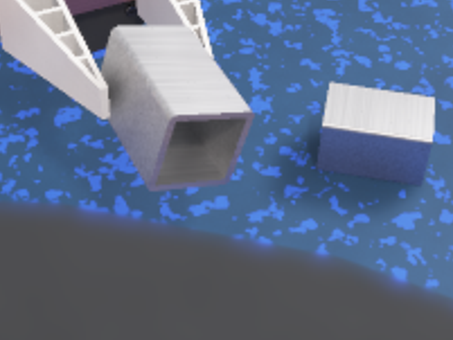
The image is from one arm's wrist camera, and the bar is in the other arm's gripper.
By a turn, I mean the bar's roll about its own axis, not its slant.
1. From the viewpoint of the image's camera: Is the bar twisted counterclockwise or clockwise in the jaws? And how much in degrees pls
clockwise, 17.2°
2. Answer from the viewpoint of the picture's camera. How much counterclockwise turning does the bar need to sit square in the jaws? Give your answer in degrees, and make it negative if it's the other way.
17.2
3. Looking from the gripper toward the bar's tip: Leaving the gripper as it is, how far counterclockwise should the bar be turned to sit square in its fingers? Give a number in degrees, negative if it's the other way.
-17.2
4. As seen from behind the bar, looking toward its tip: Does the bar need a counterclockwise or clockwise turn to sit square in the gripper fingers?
clockwise
